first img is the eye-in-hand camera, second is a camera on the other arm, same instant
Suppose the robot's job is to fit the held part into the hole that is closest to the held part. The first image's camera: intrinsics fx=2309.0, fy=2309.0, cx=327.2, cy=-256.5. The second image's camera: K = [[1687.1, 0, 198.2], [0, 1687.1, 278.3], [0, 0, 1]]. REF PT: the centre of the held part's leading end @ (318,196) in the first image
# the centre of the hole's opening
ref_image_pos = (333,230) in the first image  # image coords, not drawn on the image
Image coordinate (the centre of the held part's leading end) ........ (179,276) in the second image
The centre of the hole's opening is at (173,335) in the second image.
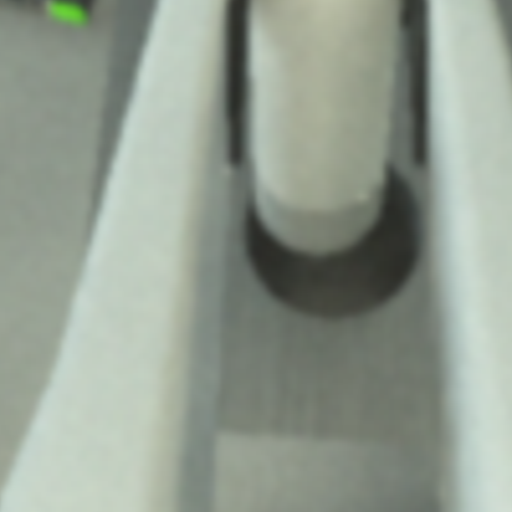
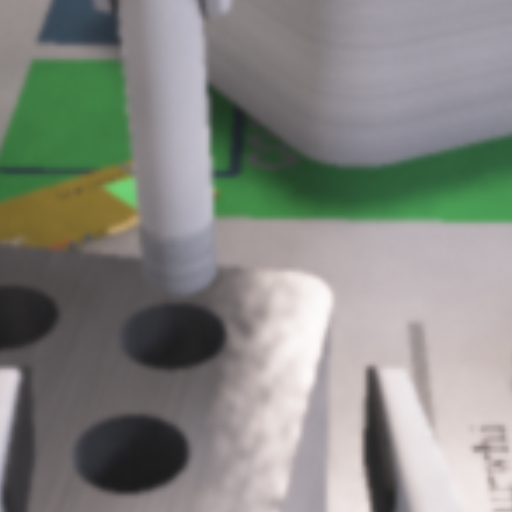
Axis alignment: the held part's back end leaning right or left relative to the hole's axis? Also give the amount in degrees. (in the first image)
right, 1°

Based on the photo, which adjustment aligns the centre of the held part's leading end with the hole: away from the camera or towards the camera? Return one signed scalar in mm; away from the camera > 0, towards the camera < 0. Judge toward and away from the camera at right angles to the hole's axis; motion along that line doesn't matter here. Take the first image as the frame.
0.5

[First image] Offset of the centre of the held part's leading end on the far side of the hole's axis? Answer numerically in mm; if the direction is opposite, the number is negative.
-0.5

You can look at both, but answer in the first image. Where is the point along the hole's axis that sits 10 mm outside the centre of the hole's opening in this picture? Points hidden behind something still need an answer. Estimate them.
(334,192)

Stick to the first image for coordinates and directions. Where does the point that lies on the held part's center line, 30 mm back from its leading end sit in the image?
(323,53)

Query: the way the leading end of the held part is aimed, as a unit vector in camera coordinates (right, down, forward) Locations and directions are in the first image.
[-0.02, 0.52, 0.85]

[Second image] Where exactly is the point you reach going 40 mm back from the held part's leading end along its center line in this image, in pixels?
(161,34)

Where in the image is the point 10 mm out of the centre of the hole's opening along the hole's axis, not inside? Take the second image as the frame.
(170,281)

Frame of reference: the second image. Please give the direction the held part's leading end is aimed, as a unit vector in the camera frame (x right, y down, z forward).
[0.05, 0.79, 0.61]

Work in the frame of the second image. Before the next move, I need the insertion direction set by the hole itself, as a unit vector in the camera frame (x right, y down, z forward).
[0.03, 0.80, 0.60]

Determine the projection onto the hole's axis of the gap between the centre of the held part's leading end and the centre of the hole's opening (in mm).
10.6 mm

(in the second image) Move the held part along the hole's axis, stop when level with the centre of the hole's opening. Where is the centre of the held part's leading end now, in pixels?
(182,333)

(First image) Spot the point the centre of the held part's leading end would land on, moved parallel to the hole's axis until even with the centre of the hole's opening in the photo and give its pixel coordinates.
(318,236)
